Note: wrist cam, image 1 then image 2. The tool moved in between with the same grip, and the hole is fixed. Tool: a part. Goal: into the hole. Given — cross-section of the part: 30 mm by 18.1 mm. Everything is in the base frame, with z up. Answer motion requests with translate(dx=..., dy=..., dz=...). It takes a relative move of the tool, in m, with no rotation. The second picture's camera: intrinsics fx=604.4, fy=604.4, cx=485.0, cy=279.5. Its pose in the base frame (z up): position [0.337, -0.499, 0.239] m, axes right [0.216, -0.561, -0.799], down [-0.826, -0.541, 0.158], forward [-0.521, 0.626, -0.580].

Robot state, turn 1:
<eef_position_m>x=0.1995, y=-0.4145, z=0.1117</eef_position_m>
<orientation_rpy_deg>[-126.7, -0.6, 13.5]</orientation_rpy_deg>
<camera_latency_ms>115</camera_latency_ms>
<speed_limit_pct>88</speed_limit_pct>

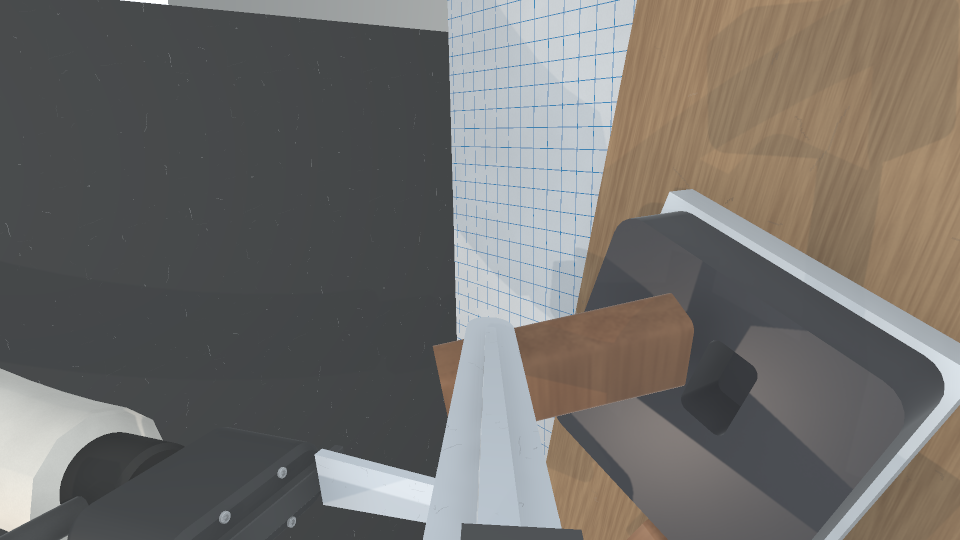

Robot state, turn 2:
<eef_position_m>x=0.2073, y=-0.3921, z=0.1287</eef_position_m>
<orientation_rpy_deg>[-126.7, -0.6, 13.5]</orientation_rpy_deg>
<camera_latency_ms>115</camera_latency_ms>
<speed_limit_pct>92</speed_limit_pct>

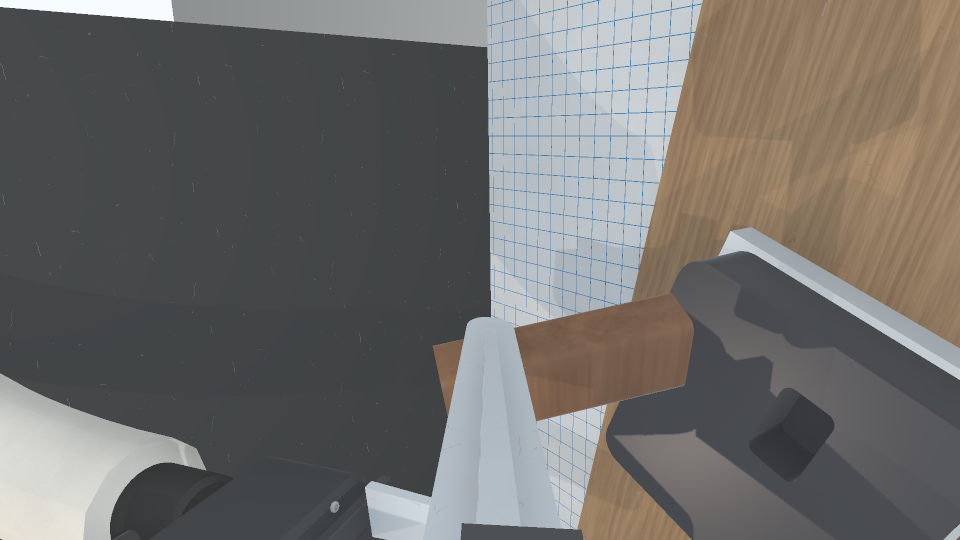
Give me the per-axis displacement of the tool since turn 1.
x=0.0078, y=0.0224, z=0.0170

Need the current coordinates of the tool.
x=0.2073, y=-0.3921, z=0.1287
